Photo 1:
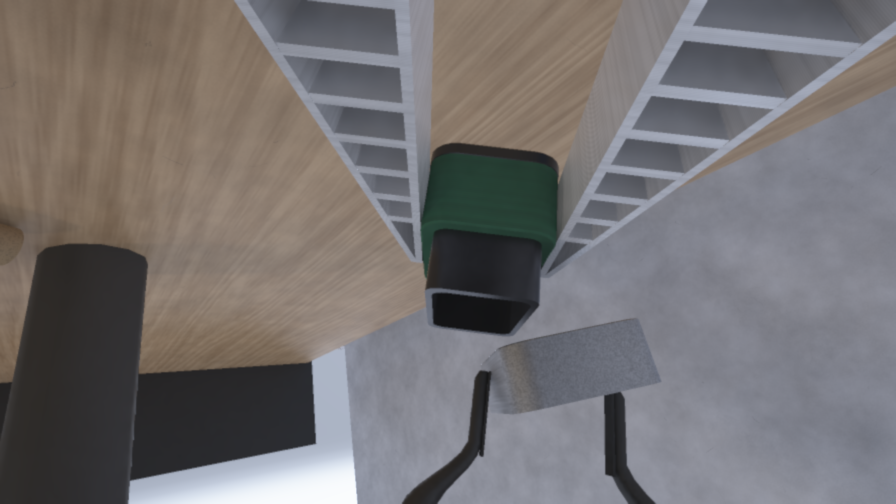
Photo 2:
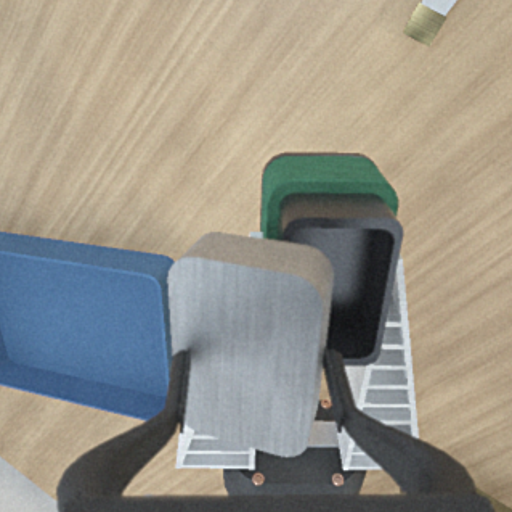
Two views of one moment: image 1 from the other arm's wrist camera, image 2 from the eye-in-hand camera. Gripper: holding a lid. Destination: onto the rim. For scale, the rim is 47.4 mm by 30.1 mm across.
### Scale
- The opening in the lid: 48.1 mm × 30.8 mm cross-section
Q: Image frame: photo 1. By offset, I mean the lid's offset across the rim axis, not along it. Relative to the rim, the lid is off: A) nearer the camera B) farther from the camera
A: A
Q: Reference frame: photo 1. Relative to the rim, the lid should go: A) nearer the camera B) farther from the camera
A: B
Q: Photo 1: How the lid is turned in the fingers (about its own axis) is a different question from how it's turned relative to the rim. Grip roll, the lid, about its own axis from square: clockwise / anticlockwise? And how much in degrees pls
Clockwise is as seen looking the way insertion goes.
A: 0°
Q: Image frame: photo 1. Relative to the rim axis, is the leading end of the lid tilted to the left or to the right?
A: left
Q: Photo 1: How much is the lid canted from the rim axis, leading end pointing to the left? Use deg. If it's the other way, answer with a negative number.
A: 18
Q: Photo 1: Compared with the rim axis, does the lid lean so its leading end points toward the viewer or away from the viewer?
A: toward
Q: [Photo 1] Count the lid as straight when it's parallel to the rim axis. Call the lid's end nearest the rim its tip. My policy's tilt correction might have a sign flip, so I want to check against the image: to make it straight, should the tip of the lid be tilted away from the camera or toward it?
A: The tip should be tilted away from the camera.
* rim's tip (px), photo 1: (475, 316)
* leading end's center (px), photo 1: (547, 345)
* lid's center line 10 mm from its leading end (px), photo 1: (557, 381)
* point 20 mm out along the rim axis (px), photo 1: (468, 384)
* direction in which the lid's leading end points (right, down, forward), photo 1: [-0.20, -0.92, 0.34]
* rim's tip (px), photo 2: (335, 298)
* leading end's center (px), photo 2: (258, 329)
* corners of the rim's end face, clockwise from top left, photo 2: (284, 217), (406, 218), (377, 366), (275, 365)
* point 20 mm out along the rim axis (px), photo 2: (349, 346)
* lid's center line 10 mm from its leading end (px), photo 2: (246, 352)
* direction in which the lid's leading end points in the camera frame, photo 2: [0.32, -0.43, 0.84]
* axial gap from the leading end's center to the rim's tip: 7.2 mm
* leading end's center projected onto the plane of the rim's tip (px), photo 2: (257, 313)
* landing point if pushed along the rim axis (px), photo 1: (547, 321)
